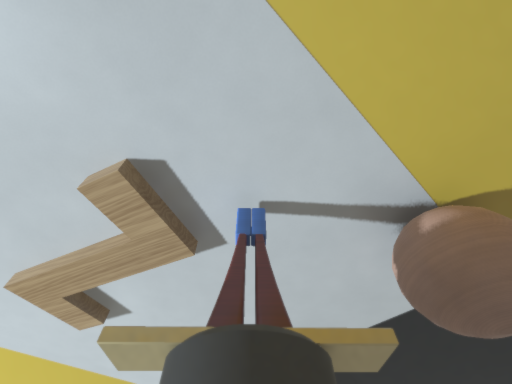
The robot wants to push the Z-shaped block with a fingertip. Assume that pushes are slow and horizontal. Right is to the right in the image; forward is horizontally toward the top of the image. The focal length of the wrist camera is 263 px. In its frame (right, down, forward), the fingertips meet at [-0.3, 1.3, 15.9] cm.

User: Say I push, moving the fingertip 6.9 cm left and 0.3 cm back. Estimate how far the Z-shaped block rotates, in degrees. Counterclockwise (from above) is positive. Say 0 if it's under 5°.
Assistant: 8
